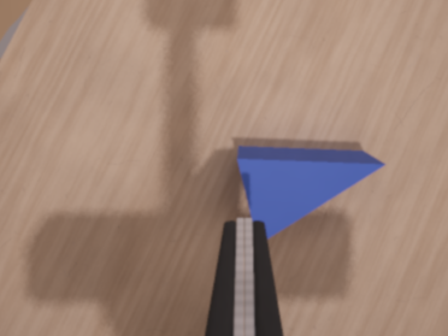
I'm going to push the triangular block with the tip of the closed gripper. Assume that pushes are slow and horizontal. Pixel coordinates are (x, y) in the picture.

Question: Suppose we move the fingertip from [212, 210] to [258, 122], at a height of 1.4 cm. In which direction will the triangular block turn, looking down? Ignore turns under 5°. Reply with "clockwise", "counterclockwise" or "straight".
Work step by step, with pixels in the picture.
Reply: In the picture, it goes mostly up.
The center of mass is at [289, 179].
The push's line passes left of the center of mass.
Pushing up, left of the center of mass, turns it clockwise.
Answer: clockwise
